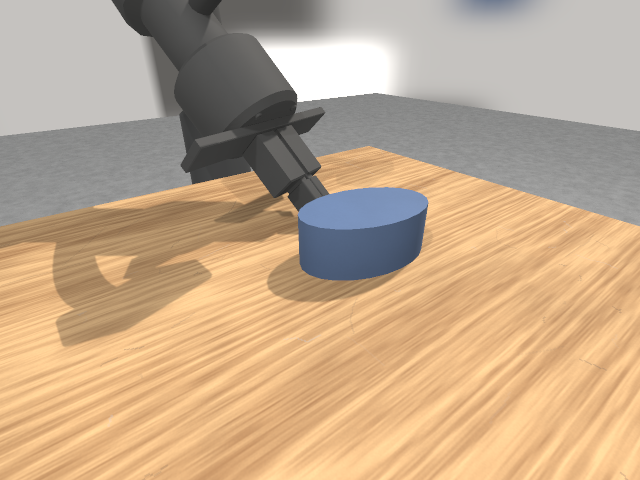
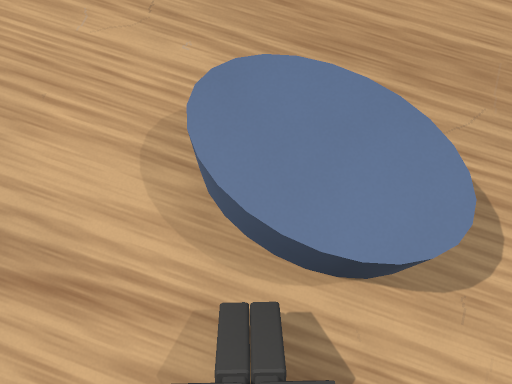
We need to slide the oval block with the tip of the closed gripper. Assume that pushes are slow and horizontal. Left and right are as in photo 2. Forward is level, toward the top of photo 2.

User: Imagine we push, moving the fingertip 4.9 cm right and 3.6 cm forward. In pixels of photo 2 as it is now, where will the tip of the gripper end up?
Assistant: (418, 199)

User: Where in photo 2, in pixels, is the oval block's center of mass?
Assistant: (317, 171)

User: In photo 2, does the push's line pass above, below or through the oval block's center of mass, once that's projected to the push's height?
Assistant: Below it

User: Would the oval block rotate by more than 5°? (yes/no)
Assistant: yes

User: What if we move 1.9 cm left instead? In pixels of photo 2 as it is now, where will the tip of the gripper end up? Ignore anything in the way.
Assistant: (179, 328)

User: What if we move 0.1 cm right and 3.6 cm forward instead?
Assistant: (254, 199)
